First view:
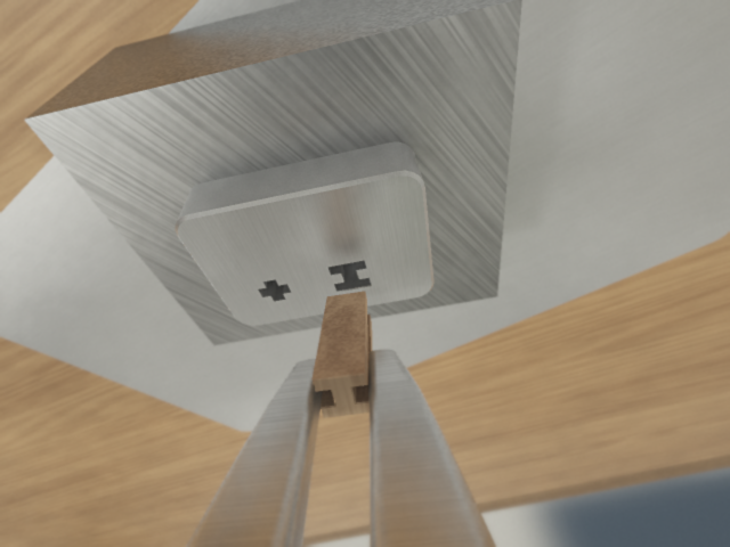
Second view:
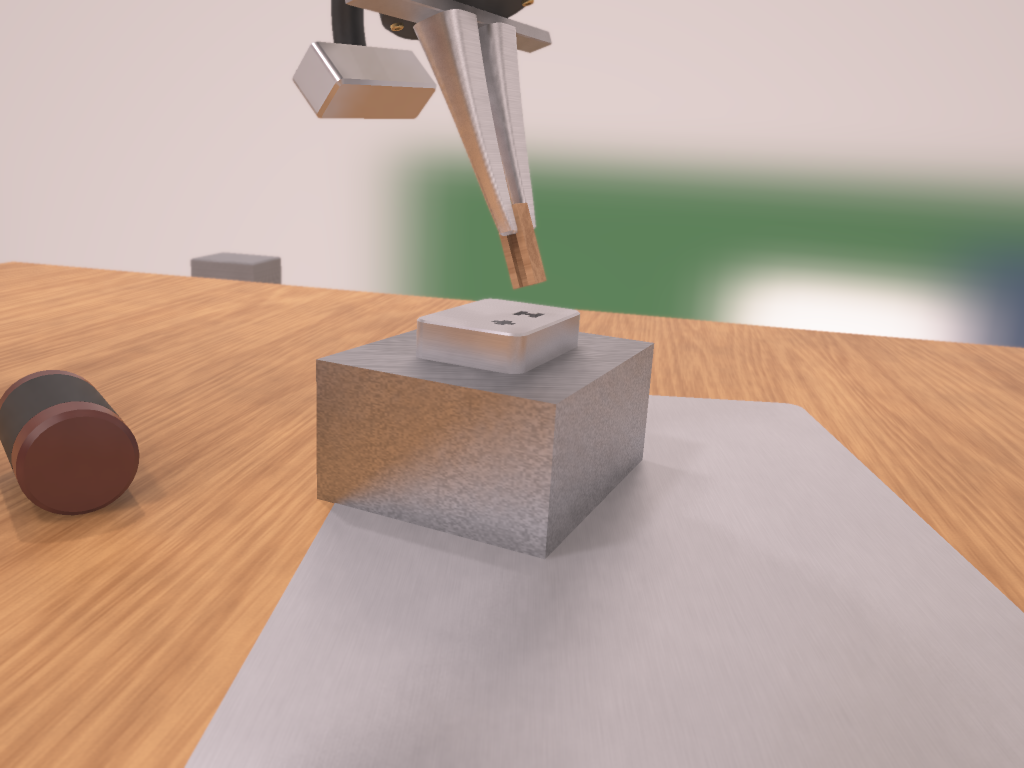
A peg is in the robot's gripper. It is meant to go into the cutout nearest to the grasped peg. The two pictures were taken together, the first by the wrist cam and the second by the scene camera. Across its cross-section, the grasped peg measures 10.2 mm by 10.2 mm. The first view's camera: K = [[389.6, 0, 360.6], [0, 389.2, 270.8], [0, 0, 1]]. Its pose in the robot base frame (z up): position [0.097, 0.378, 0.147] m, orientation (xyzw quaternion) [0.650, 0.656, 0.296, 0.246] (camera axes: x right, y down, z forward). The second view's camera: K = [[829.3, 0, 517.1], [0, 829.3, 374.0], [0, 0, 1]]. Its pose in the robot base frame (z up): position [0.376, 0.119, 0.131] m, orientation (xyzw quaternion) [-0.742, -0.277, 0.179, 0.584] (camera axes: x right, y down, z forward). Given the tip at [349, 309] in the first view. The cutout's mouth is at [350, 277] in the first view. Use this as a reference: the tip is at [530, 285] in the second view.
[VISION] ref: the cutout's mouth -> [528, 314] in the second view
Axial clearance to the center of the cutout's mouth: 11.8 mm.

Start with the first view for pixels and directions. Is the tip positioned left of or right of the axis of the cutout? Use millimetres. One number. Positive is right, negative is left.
-0.6

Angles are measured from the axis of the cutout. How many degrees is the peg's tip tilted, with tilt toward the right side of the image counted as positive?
4°

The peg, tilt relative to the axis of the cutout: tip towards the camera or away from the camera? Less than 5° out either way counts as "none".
Away
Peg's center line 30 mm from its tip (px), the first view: [343, 390]
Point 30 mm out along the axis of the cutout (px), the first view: [355, 369]
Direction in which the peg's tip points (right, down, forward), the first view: [0.01, -0.45, 0.90]
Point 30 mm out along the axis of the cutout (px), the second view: [532, 239]
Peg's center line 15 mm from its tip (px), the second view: [520, 248]
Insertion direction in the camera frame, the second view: [-0.06, 0.97, 0.25]
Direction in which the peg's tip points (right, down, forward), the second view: [0.25, 0.96, 0.12]
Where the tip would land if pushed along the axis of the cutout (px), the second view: [528, 314]
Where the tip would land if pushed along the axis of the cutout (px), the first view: [348, 277]

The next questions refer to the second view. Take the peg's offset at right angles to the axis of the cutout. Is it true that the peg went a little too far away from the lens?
No
